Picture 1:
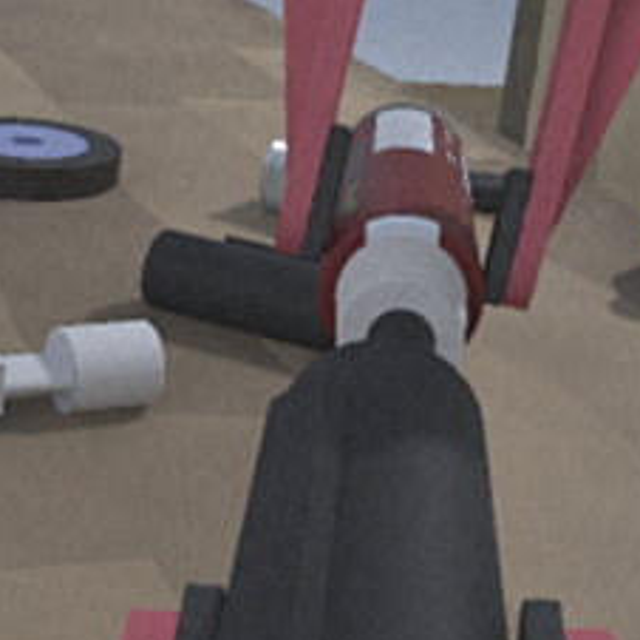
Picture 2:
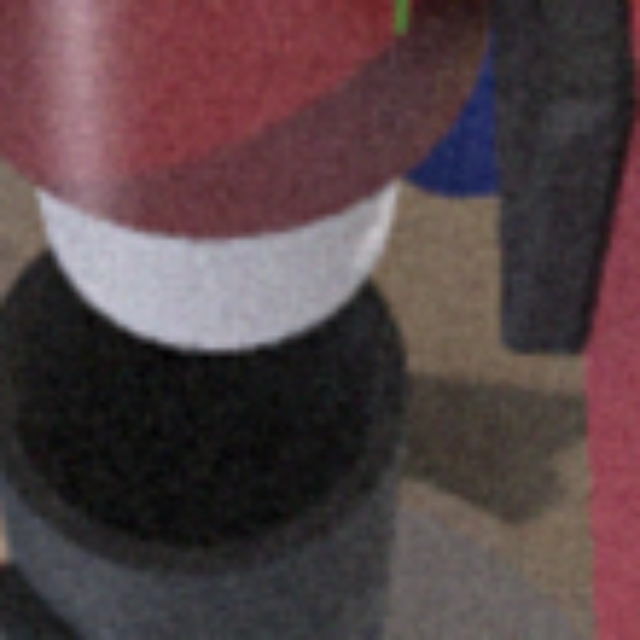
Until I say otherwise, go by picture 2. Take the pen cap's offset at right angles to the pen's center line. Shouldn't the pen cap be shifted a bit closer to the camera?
Yes

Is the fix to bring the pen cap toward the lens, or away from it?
Toward the lens, 1 mm.

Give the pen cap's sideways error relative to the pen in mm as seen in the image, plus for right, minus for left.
-1 mm

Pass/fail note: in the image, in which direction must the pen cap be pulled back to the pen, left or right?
Right
